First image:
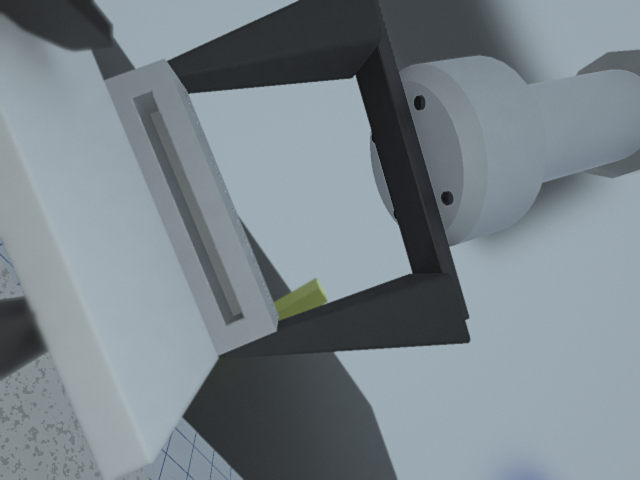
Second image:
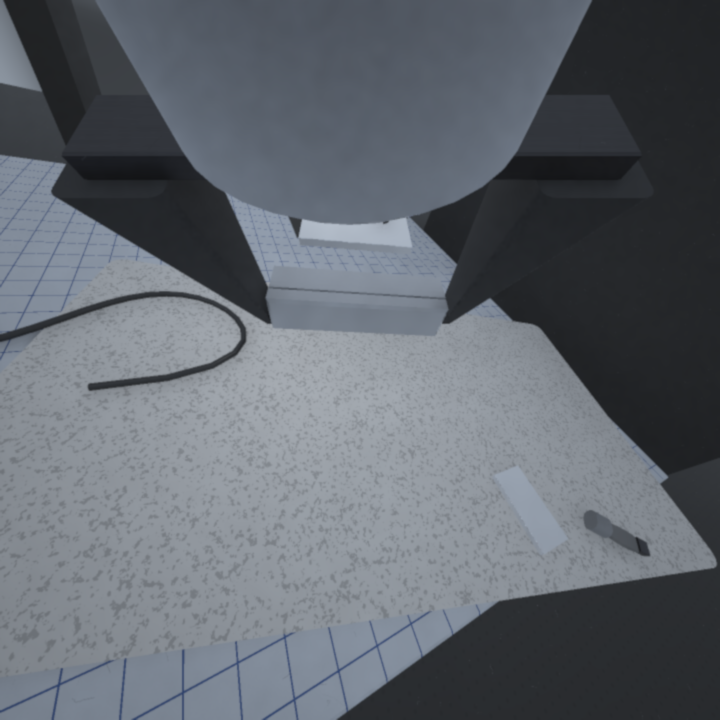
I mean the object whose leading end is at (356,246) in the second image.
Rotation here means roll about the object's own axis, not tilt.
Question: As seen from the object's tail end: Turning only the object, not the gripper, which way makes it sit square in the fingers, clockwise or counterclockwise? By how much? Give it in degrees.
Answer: 22° clockwise

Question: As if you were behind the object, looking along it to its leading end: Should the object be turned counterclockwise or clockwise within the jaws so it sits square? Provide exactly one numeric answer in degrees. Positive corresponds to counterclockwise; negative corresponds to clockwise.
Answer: -22

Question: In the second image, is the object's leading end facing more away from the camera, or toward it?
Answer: toward

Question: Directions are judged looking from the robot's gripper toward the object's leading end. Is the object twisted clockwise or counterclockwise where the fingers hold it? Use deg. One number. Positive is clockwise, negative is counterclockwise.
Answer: -22

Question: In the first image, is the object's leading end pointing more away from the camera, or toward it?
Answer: away

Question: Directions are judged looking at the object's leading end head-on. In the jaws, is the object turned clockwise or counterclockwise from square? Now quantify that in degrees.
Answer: 22° clockwise
